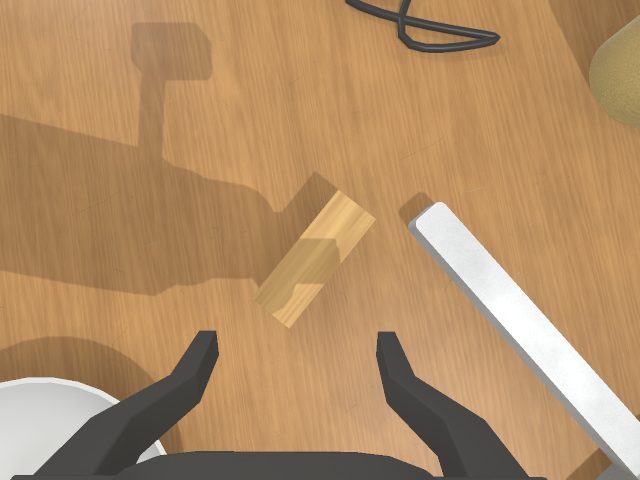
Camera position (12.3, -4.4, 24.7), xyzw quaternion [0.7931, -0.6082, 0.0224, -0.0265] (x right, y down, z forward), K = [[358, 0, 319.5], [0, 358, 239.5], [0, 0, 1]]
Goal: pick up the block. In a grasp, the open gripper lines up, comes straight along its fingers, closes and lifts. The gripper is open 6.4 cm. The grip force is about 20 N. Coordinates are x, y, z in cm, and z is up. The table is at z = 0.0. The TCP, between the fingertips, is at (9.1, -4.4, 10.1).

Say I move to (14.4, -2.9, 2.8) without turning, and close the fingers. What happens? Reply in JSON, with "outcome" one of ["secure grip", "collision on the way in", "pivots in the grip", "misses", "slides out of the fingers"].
{"outcome": "collision on the way in"}
